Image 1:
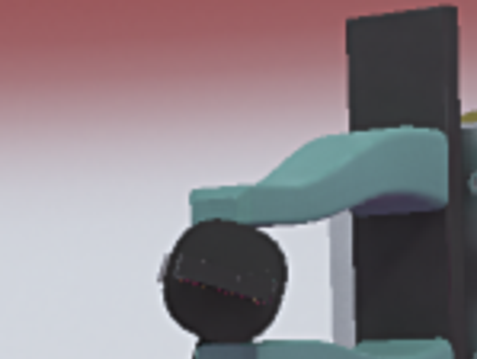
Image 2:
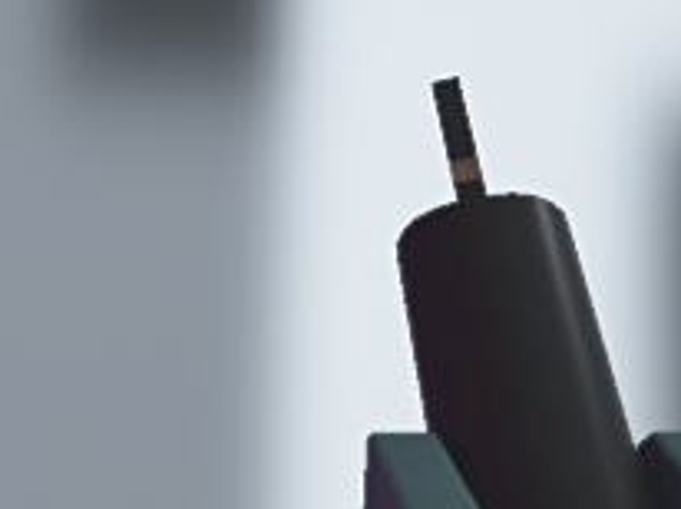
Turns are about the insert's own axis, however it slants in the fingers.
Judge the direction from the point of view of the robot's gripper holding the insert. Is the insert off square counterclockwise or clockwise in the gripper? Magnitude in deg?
19.0° counterclockwise

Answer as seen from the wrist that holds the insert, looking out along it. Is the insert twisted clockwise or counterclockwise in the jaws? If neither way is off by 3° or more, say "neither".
counterclockwise

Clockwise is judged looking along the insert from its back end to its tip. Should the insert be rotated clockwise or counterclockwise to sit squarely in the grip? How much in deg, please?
19.0° clockwise

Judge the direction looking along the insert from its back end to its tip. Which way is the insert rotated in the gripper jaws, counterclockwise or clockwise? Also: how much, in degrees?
19.0° counterclockwise
